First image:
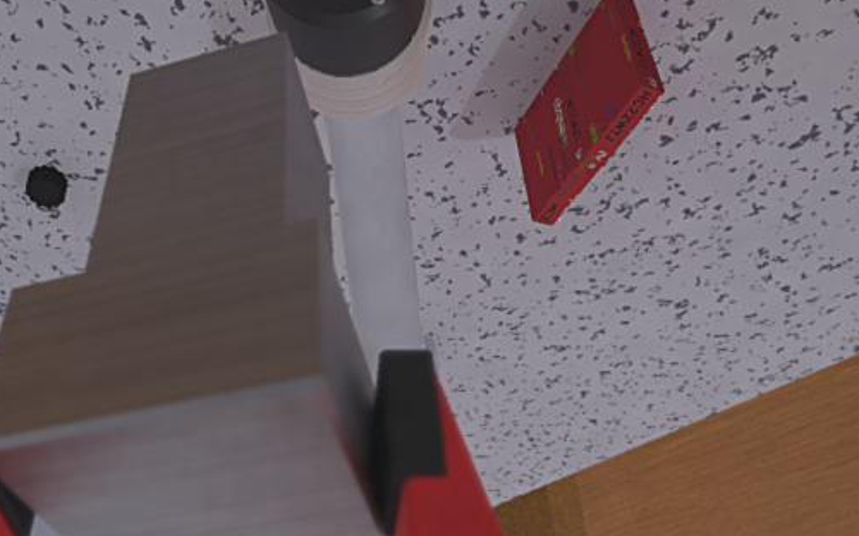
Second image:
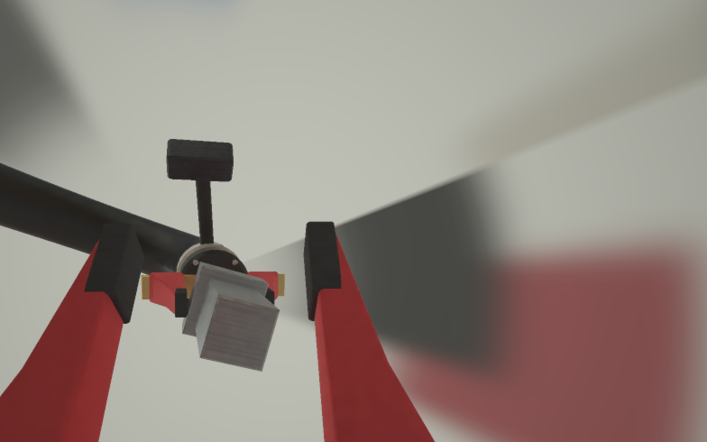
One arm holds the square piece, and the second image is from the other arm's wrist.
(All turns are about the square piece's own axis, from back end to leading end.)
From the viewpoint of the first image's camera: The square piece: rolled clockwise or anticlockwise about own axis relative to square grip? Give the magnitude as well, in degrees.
16° anticlockwise
